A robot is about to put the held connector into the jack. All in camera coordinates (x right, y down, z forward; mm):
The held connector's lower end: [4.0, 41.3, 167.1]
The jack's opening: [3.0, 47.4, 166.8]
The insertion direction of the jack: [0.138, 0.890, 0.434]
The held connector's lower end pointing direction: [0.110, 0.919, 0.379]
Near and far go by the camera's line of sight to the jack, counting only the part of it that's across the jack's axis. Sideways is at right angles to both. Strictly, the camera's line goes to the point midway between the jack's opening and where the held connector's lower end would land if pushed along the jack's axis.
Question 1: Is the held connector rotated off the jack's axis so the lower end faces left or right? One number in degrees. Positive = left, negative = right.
1.9

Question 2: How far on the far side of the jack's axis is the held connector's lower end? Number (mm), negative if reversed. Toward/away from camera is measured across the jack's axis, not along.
3

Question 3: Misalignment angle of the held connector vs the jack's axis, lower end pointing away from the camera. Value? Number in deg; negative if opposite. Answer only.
-3.4

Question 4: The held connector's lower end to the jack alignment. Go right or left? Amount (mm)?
Left, 2 mm
